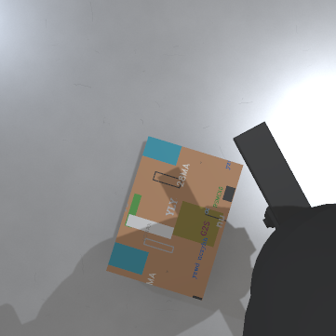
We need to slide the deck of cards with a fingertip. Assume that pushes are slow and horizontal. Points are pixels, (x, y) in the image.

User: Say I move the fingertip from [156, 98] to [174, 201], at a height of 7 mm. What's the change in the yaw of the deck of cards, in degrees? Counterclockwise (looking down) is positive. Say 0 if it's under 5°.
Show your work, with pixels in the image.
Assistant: In the image, it goes mostly down.
The center of mass is at [177, 215].
The push's line passes through the center of mass.
Pushing down, through the center of mass, slides it with almost no turn.
Answer: 0
